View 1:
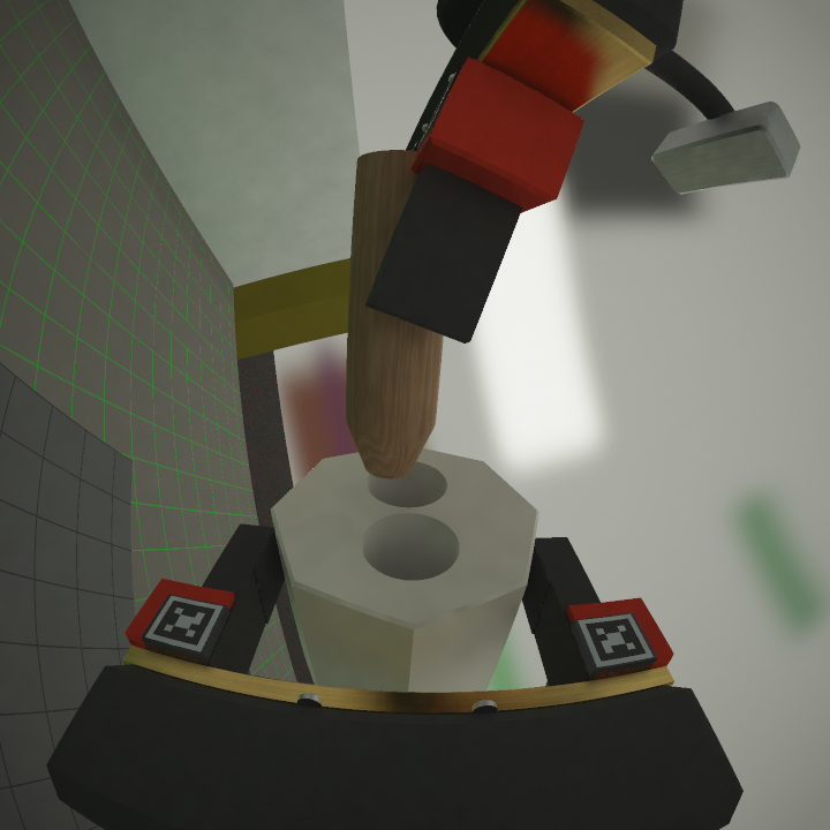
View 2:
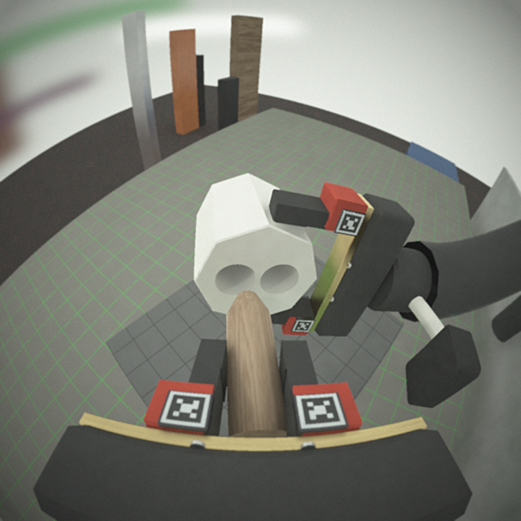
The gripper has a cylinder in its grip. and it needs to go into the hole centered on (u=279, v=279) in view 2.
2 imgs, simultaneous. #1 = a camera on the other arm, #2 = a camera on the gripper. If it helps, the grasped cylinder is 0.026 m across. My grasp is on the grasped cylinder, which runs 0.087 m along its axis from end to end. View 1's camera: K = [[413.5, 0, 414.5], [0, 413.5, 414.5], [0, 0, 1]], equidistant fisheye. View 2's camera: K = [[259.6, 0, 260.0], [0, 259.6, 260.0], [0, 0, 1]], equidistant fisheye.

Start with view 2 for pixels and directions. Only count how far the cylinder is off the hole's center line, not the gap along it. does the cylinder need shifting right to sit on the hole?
yes

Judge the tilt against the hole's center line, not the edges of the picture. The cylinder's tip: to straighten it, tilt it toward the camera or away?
Toward, by 3°.

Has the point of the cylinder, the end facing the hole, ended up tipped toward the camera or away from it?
Away from it

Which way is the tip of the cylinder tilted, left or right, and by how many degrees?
Right, 4 degrees
